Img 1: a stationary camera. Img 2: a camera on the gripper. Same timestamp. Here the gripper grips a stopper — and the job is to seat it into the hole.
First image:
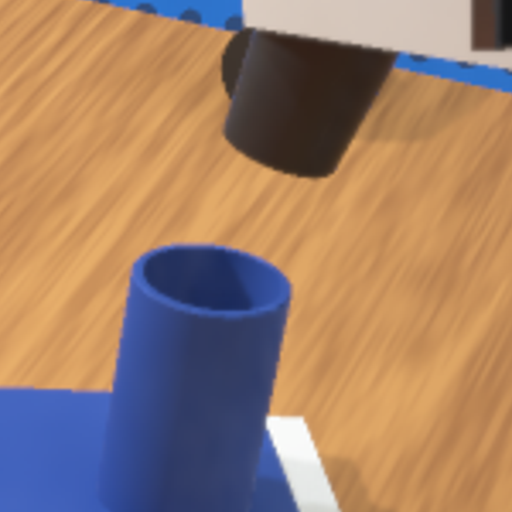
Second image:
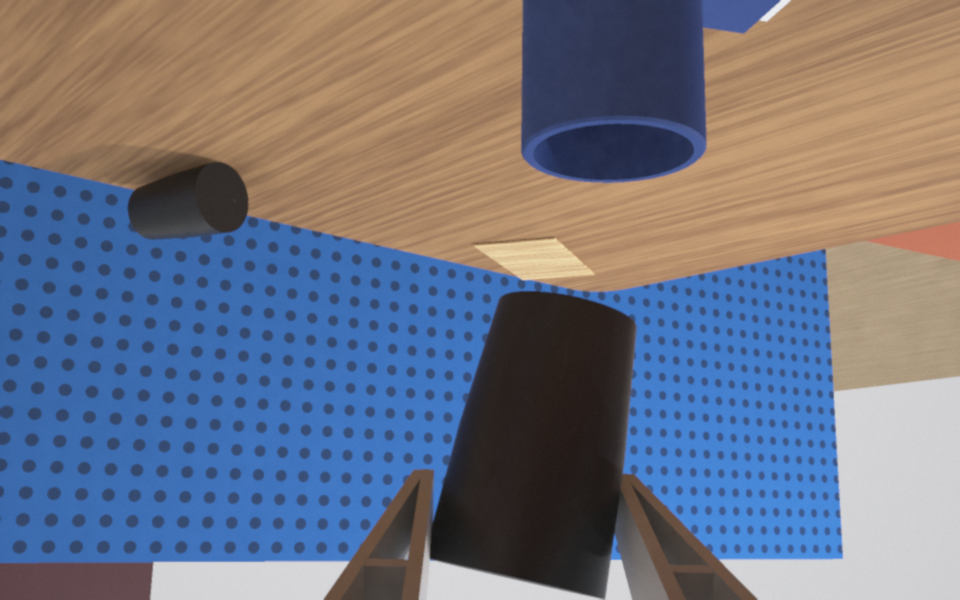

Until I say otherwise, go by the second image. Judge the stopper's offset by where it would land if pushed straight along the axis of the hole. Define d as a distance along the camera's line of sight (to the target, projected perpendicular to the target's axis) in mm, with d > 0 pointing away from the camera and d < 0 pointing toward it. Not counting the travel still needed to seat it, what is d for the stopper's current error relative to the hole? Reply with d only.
-2.5
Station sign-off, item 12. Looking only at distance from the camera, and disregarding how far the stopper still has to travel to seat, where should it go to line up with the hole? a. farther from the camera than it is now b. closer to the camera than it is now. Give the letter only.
a
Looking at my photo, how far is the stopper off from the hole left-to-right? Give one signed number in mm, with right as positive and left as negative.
-6.2 mm
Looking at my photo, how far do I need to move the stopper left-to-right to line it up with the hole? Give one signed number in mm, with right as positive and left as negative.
+6.2 mm
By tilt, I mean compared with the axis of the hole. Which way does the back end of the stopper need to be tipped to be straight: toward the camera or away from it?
The back end needs to be tipped away from the camera.
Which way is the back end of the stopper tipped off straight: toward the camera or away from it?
The back end is tipped toward the camera.
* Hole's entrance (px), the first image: (212, 278)
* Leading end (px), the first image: (279, 148)
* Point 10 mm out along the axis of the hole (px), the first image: (222, 222)
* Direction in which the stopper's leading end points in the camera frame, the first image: [-0.24, 0.82, 0.52]
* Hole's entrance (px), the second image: (612, 154)
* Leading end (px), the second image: (567, 315)
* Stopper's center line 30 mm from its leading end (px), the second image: (520, 543)
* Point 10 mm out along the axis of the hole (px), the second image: (613, 223)
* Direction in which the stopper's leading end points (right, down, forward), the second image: [0.22, -0.94, 0.27]
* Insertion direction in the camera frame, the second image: [0.02, -0.98, 0.21]
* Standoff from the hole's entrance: 2.32 cm
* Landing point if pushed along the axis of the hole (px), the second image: (567, 148)
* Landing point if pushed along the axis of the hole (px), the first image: (254, 280)
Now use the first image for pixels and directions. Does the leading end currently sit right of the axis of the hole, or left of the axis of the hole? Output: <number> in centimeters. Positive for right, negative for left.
+0.65
